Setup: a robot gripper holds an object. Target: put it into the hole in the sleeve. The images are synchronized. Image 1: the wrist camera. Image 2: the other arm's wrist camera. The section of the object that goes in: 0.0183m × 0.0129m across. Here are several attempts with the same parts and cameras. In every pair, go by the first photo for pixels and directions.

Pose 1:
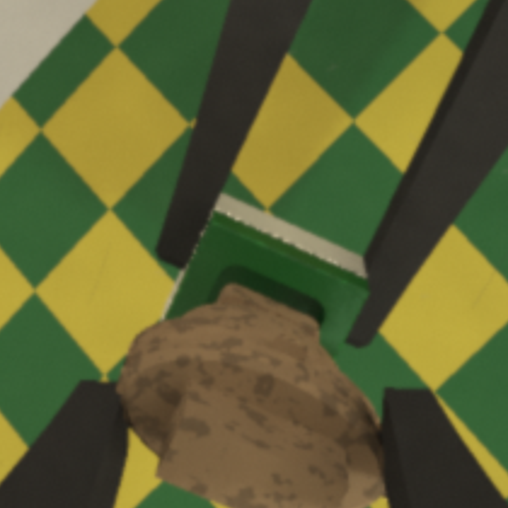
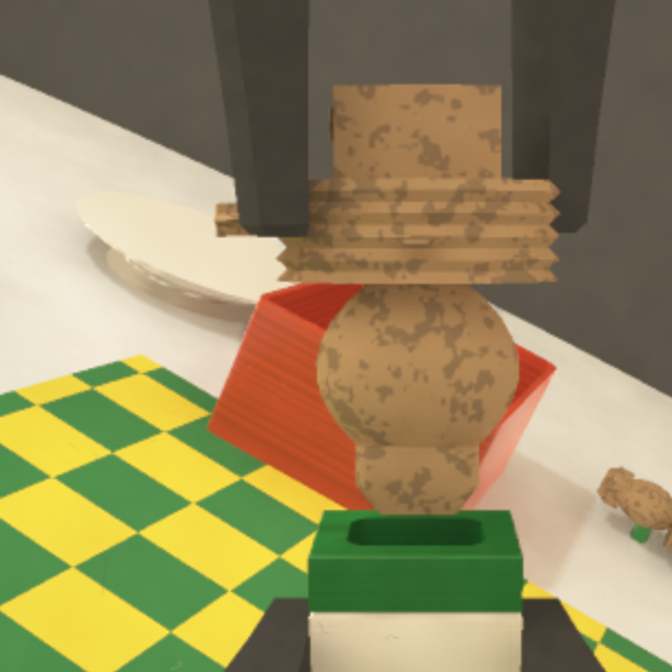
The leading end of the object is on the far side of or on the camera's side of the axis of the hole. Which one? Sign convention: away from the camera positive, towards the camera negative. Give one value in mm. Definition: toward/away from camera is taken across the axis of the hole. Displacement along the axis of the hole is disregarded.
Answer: -0.3
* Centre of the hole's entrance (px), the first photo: (261, 319)
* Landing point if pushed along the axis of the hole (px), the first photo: (260, 317)
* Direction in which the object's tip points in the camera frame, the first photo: [0.02, -0.34, 0.94]

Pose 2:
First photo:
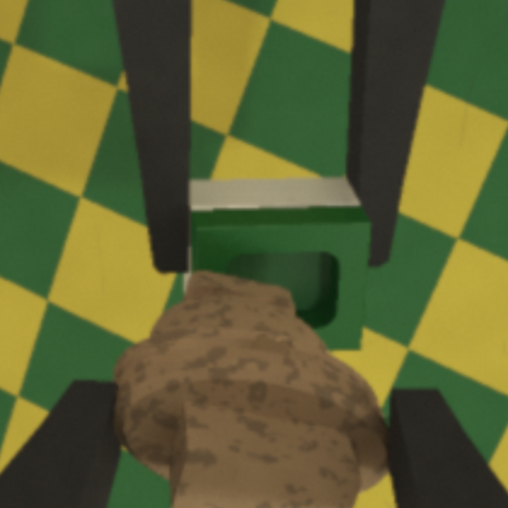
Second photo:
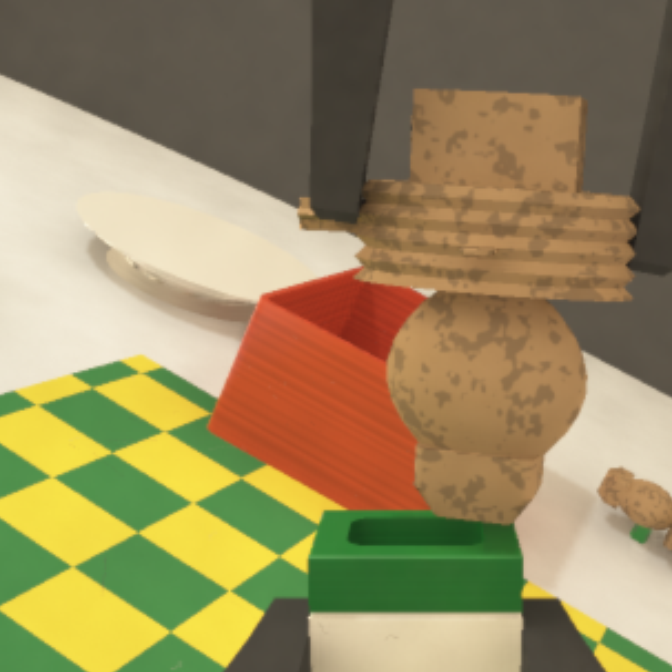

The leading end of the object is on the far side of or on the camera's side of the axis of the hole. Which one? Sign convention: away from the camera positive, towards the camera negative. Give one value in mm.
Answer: -2.8
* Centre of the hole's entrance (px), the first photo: (281, 291)
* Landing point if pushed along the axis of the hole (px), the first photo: (229, 293)
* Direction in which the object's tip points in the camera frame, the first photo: [-0.09, -0.43, 0.90]

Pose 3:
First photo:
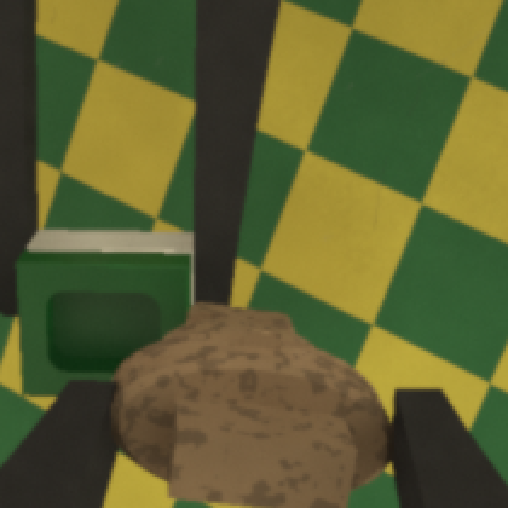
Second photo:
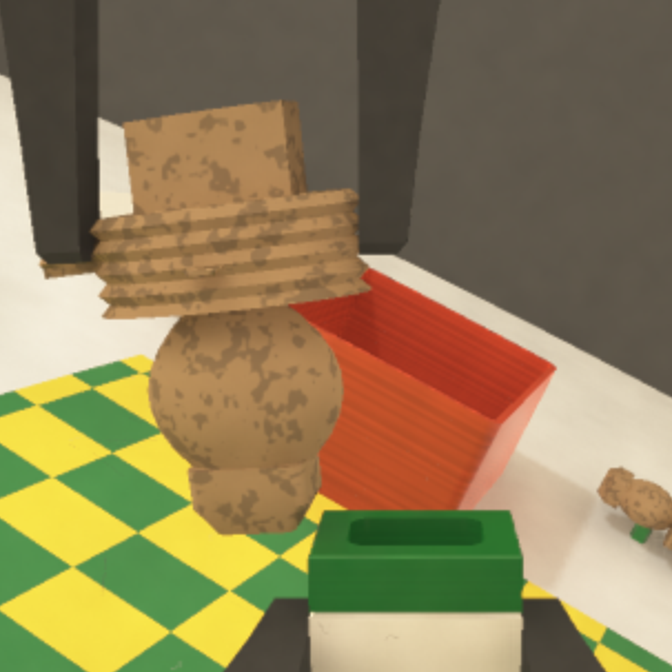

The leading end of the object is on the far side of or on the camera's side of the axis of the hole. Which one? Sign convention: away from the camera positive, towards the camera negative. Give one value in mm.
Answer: -6.1
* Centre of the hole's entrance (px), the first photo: (103, 333)
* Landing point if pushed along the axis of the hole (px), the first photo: (234, 332)
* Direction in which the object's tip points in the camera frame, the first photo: [-0.08, -0.29, 0.95]

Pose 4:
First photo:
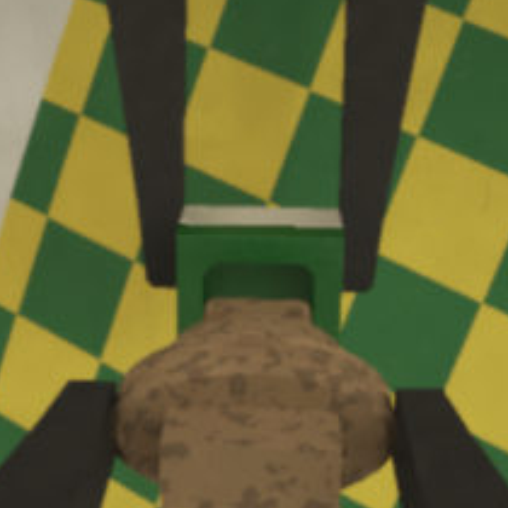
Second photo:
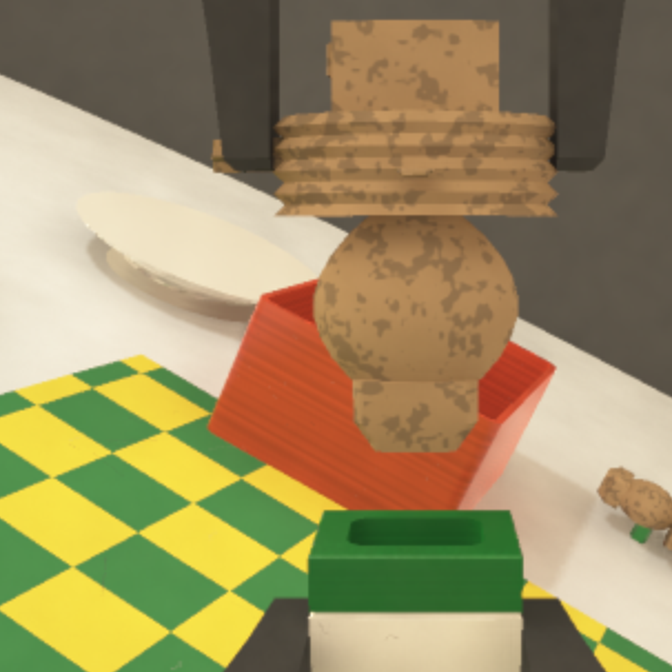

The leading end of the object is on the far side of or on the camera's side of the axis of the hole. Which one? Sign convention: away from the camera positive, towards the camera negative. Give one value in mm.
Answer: 0.0
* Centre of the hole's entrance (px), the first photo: (258, 302)
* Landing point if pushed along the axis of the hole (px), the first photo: (258, 302)
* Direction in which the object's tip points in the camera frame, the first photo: [0.01, -0.33, 0.94]
